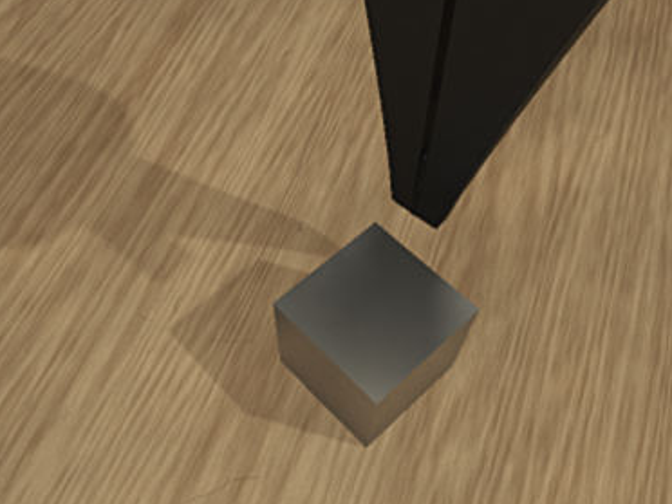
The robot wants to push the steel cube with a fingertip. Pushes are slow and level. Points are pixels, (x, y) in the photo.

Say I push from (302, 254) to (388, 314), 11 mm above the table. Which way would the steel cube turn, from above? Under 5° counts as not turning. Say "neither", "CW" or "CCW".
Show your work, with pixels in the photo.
In the photo, it goes mostly right.
The center of mass is at (370, 337). Projected to the push's height, it's at (368, 348).
The push's line passes above the center of mass.
Pushing right, above the center of mass, turns it clockwise.
Answer: CW
